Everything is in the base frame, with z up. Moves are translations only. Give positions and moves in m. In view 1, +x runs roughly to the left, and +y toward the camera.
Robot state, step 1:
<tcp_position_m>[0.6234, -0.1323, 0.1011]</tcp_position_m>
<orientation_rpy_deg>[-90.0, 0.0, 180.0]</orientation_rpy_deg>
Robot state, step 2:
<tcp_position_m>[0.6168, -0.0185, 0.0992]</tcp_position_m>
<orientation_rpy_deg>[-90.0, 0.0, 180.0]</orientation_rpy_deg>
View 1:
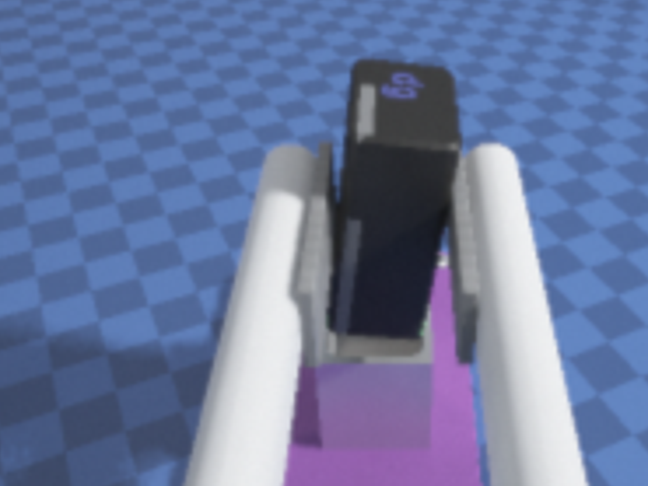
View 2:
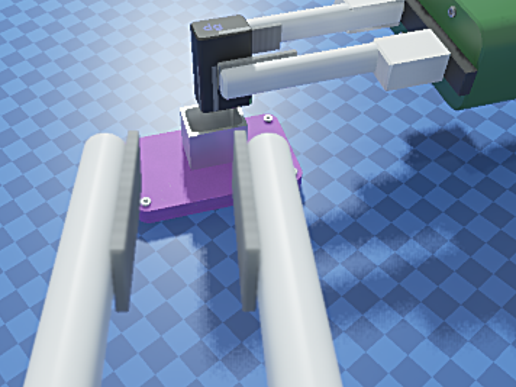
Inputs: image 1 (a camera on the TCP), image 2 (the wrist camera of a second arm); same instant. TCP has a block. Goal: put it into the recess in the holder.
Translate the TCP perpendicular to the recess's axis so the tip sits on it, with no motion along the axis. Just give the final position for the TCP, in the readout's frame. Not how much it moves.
[0.6170, -0.0237, 0.0992]

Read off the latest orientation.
[-90.0, 0.0, 180.0]
